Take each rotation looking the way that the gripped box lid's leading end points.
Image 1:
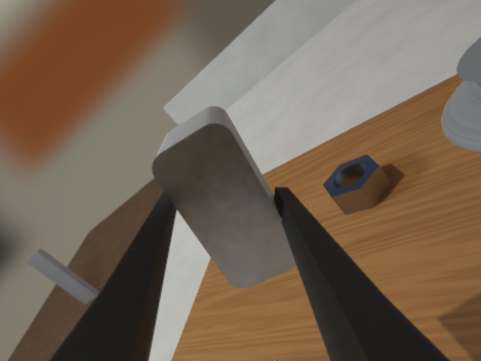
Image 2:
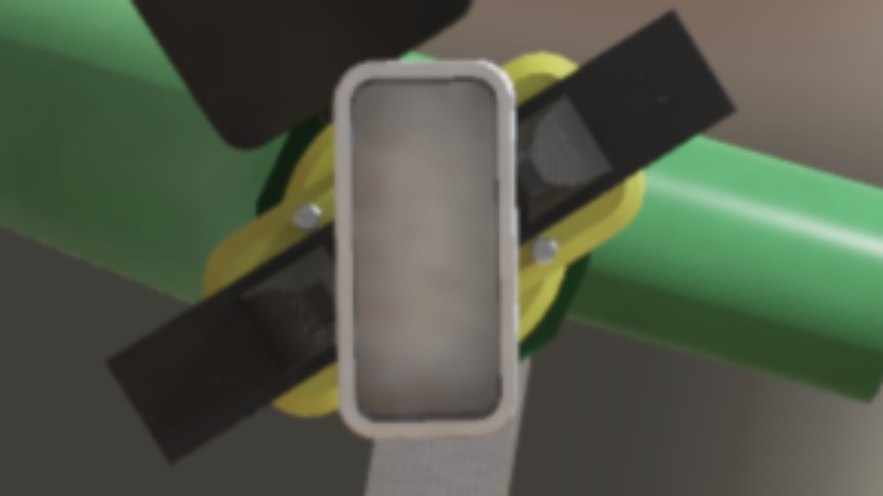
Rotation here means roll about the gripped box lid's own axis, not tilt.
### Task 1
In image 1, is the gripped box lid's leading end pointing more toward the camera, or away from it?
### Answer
Away
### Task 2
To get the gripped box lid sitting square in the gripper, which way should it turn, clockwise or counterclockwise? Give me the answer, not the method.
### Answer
Clockwise
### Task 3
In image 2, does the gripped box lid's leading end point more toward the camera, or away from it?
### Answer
Toward
